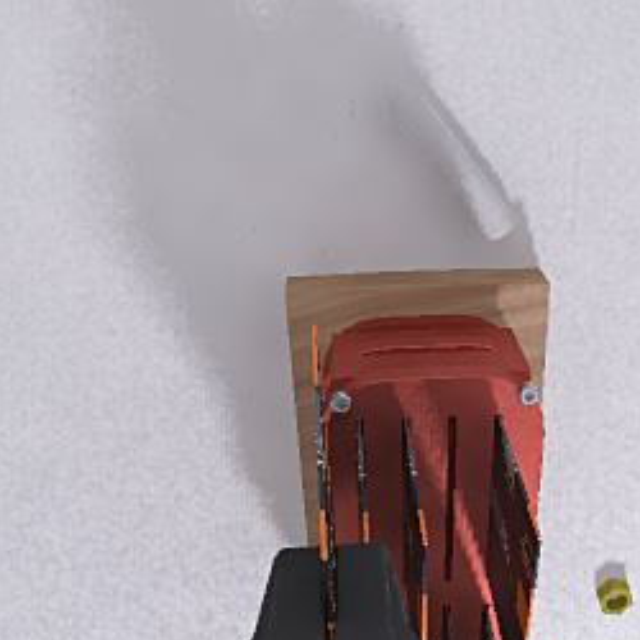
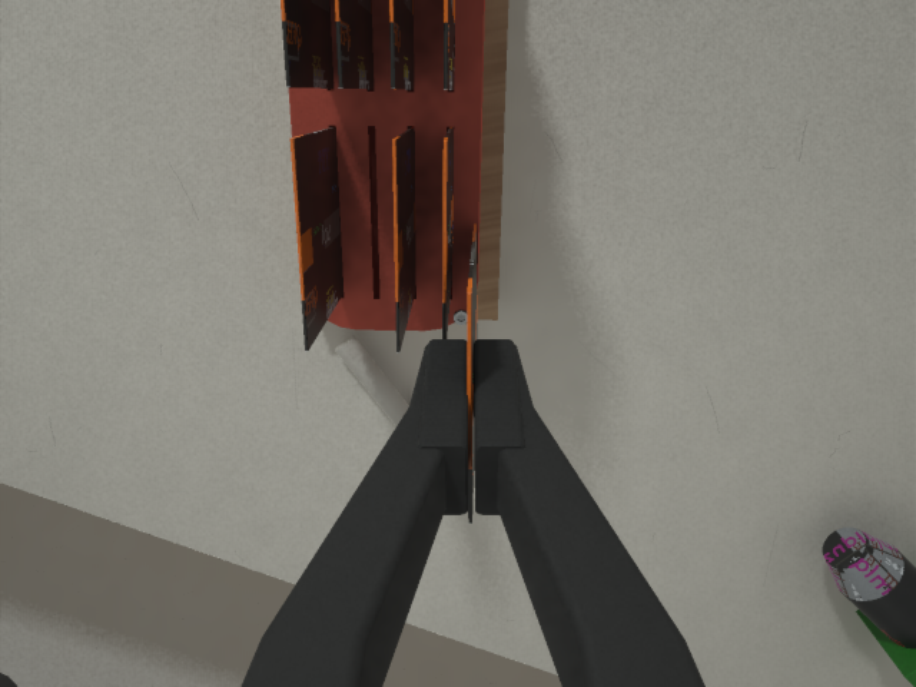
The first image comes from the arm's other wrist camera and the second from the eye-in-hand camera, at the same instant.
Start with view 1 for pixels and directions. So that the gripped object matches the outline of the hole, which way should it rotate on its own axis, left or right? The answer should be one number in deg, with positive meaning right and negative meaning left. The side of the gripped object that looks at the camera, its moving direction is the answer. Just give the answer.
1
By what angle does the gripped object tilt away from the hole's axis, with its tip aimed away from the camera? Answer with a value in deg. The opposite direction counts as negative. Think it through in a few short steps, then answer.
If it were straight, the gripped object would be seen about 30° from end-on
It's seen about 31° from end-on
Its back end leans 31 - 30 = 1° away from the camera, so its tip points toward the camera
So: -1
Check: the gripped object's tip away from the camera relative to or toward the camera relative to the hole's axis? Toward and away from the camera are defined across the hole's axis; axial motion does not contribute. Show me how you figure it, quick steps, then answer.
View 1: tip at [323, 422], hole at [450, 504]
View 2: tip at [475, 305], hole at [374, 216]
Let g be the gap along the axis, d the offset away from view 1's camera, and s the offset to the right in view 1
s ≈ -30.6 mm
In view 1 it looks -26.8 mm out along the axis: 0.59 g + 0.8 d + 0.09 s = -26.8
In view 2 it looks 2.9 mm out along the axis: 0.21 g - 0.72 d + 0.66 s = 2.9
Solving: g = 2.0 mm, d = -31.5 mm
So: Toward
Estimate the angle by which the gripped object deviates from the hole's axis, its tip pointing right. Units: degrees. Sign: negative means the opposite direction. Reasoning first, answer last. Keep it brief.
Tip at [323, 422]
50 mm back along its center line: [330, 546]
If it were straight, that would be at [323, 543]
The difference has a component of 5.9 px right
At about 4.85 px/mm, that's 5.9 / 4.85 = 1.2 mm
Its back end leans asin(1.2 / 50) = 1° that way, so its tip points left
So: -1
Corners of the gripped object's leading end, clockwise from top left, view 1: [312, 330], [316, 330], [333, 503], [329, 503]
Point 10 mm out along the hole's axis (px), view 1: [454, 525]
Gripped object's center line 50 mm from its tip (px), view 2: [472, 357]
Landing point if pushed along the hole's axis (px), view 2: [475, 303]
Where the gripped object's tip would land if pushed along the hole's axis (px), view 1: [323, 418]
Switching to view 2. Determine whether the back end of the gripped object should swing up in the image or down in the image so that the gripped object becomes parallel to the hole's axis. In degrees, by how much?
Down, 1°
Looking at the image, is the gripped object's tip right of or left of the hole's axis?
Right
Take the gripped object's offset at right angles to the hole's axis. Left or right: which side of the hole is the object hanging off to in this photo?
right
